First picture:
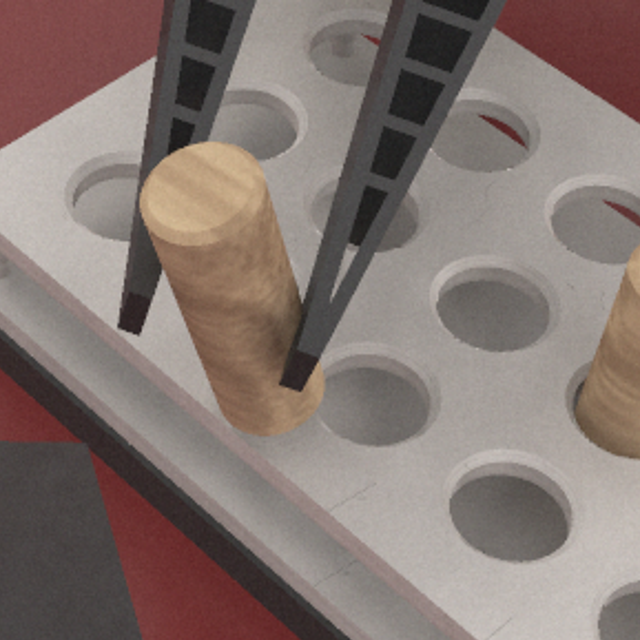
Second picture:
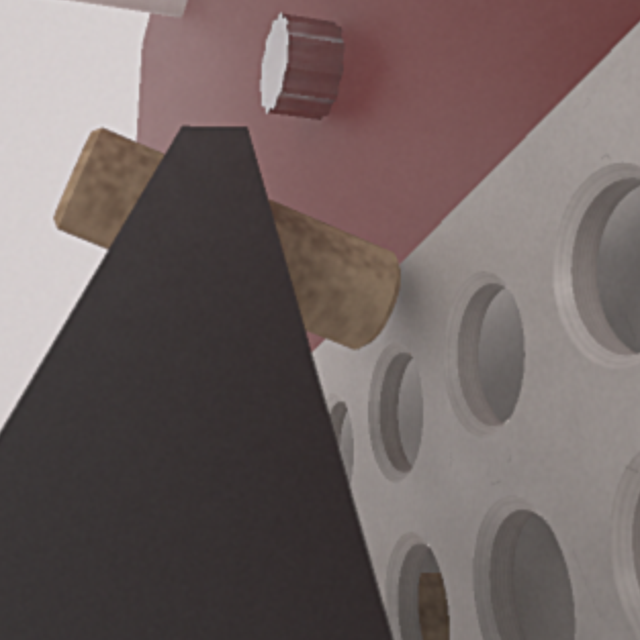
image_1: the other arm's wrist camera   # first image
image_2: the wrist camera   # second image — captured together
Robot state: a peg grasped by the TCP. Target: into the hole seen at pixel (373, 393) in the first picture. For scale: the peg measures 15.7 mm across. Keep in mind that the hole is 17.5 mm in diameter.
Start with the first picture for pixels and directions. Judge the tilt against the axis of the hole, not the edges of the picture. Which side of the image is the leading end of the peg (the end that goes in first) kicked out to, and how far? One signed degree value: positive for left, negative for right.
-14°

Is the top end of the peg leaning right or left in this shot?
Left.

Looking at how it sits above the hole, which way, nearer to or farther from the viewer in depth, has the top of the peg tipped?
Toward the viewer

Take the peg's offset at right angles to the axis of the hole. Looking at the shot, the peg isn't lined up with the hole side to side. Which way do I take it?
Right

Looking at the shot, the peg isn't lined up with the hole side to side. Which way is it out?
Left

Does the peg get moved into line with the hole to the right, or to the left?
right

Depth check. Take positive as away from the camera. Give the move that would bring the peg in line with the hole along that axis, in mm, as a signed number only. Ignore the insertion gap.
+6.5
